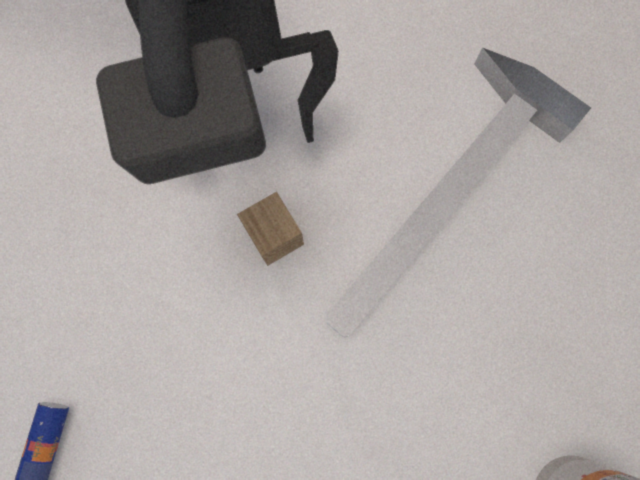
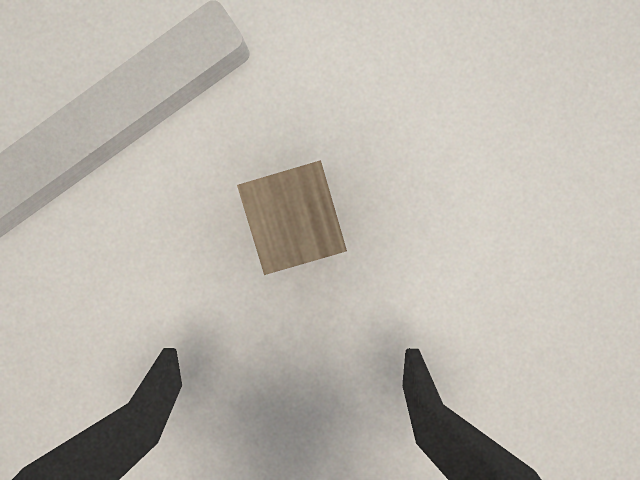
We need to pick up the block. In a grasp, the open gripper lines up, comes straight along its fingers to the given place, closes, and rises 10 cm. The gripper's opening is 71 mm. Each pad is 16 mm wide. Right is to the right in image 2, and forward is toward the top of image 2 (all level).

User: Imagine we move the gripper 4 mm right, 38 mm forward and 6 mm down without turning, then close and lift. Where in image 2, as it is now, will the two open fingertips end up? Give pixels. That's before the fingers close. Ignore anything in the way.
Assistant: (194, 246) and (414, 246)

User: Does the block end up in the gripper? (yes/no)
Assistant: no

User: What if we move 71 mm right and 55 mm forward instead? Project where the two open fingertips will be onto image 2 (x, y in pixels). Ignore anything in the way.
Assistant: (406, 194) and (638, 194)

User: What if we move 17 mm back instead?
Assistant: (180, 420) and (403, 421)
